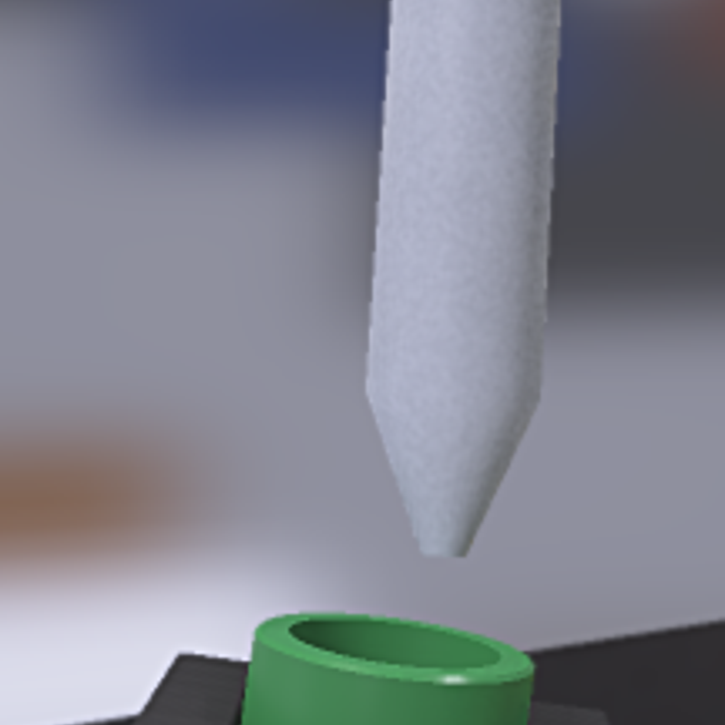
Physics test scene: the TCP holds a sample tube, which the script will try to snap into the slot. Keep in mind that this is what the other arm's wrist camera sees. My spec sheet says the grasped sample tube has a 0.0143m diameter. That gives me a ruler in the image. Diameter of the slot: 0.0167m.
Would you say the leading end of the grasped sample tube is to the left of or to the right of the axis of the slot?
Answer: Right
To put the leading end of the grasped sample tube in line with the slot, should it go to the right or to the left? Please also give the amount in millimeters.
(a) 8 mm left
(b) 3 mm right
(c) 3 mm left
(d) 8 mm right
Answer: c
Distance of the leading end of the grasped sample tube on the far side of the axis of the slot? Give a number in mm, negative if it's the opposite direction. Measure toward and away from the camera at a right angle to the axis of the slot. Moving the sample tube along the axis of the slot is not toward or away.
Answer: 4
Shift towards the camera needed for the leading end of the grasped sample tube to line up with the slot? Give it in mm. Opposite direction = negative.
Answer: 4
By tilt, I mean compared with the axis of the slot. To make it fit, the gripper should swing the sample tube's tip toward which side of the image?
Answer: Left
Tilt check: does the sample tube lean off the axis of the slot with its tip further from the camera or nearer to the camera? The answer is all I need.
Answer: Nearer
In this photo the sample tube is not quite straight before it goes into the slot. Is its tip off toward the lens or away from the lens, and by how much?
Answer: Toward the lens, 5°
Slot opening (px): (395, 642)
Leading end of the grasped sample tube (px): (443, 555)
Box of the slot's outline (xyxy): [288, 618, 501, 668]
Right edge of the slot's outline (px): (501, 657)
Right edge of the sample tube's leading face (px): (465, 556)
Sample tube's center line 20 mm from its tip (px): (458, 308)
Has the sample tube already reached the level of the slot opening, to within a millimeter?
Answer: No
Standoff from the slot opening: 7 mm
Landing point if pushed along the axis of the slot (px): (432, 638)
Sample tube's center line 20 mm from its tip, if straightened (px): (477, 308)
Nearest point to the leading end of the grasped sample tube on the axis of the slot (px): (407, 556)
